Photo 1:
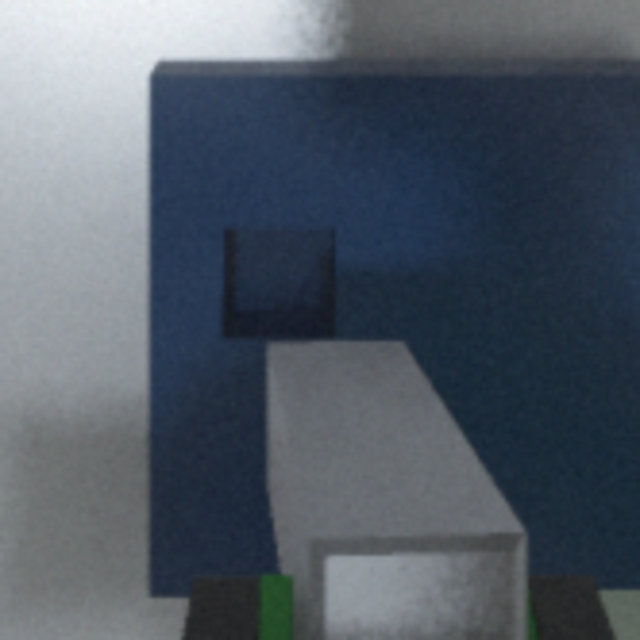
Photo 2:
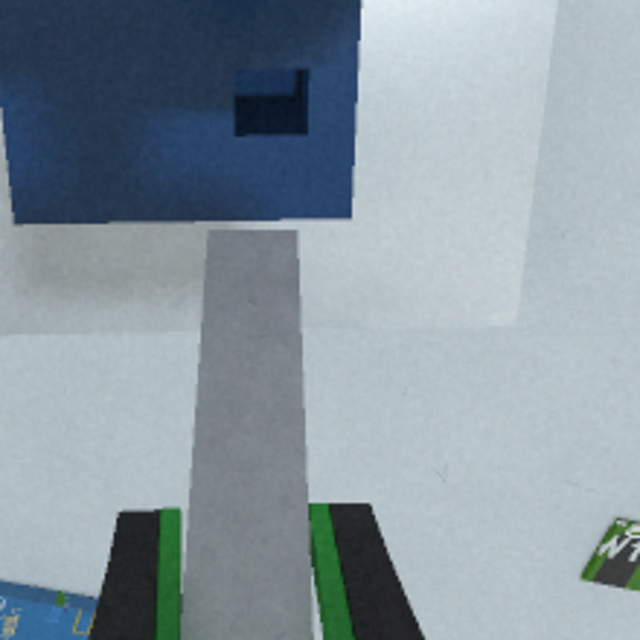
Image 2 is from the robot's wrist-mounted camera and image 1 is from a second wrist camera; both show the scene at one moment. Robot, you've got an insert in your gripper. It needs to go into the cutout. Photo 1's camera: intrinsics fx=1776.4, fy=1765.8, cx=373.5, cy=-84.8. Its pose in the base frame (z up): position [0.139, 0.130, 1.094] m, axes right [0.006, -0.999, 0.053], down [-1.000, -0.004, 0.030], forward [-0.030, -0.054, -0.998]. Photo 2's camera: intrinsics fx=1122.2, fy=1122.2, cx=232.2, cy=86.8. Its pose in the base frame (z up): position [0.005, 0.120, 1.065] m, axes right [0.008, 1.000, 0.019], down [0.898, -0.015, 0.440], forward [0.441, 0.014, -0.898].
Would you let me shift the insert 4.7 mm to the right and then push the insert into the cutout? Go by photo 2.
No. Tilt the insert's rear end 3° to the right and 5° toward the viewer, pivoting on its tip. Then make that move, and guide it straight in.
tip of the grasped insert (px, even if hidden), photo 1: (334, 407)
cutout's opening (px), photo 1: (279, 283)
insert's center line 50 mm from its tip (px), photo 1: (399, 590)
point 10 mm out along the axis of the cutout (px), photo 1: (279, 306)
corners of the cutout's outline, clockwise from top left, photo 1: (222, 228), (335, 227), (335, 339), (222, 339)
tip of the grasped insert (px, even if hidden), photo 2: (252, 260)
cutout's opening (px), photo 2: (271, 102)
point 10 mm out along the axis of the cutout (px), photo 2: (274, 130)
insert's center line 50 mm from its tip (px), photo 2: (247, 604)
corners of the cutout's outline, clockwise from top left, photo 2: (233, 69), (309, 68), (307, 135), (234, 136)
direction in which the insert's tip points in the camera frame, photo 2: [0.03, -0.52, 0.85]
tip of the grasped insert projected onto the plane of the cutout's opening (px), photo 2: (243, 103)
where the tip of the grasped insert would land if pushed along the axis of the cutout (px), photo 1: (321, 282)
